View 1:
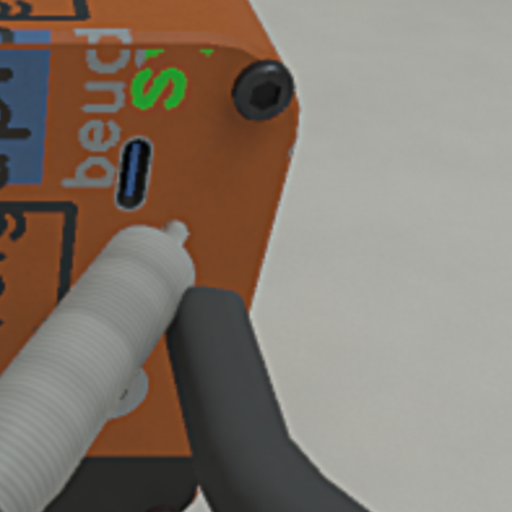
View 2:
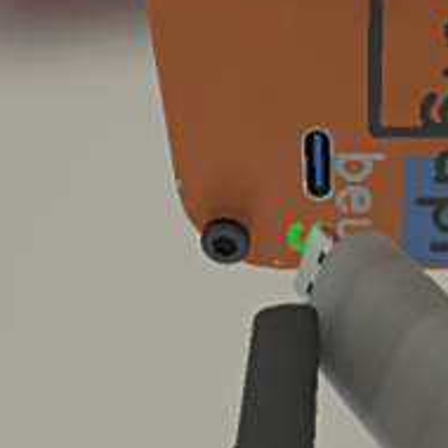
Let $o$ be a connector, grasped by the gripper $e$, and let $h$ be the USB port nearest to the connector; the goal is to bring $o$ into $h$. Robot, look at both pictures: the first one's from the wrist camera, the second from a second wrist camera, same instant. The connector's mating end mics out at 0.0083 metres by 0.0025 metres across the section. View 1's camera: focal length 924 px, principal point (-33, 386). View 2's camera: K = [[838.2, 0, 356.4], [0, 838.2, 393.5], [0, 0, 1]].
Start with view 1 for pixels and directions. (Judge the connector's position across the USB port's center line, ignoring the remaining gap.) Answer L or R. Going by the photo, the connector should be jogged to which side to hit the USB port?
L

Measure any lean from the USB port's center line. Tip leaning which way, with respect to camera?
Away from the camera.

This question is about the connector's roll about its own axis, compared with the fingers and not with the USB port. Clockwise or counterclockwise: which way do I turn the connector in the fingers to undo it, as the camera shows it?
counterclockwise

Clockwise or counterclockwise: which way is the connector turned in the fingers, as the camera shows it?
clockwise

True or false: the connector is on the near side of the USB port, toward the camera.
True

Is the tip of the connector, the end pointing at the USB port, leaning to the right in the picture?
Yes

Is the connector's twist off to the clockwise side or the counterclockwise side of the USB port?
clockwise

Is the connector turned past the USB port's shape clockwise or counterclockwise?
clockwise
